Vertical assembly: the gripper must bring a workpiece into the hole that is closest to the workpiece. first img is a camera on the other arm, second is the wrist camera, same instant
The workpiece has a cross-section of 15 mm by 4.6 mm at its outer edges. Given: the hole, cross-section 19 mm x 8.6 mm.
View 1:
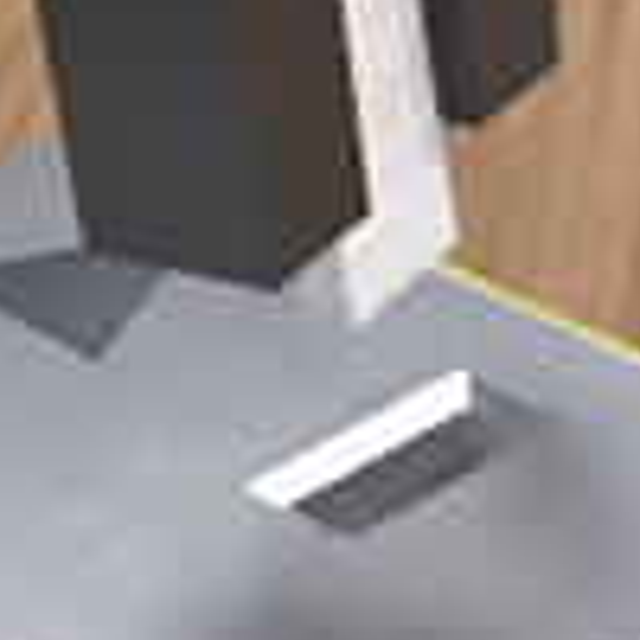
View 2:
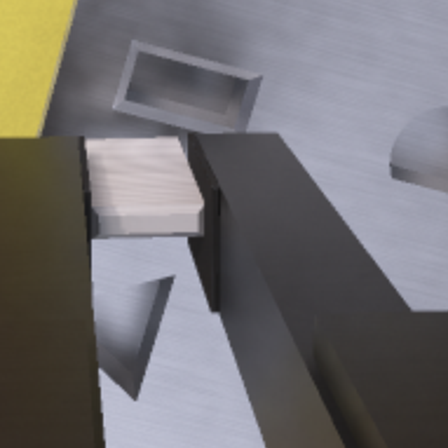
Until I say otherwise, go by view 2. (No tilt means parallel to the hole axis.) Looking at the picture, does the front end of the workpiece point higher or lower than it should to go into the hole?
higher
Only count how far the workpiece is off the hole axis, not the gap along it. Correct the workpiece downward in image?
No
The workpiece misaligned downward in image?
Yes
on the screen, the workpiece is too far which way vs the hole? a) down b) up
a
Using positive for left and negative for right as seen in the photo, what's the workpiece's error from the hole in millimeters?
+10.0 mm
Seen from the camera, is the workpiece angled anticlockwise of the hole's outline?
Yes
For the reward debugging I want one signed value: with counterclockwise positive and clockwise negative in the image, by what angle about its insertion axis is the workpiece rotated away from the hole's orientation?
16°
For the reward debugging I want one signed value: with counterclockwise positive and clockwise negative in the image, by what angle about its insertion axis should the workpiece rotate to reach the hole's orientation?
-16°
